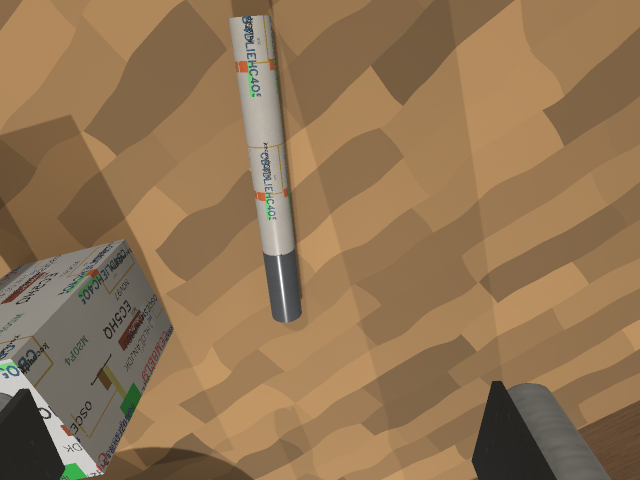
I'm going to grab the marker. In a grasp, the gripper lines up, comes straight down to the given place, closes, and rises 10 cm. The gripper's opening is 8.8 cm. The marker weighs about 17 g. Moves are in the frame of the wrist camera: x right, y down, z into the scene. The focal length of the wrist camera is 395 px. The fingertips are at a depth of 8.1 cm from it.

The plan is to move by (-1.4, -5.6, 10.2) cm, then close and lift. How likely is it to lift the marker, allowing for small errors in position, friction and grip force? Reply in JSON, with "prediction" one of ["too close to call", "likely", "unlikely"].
{"prediction": "too close to call"}
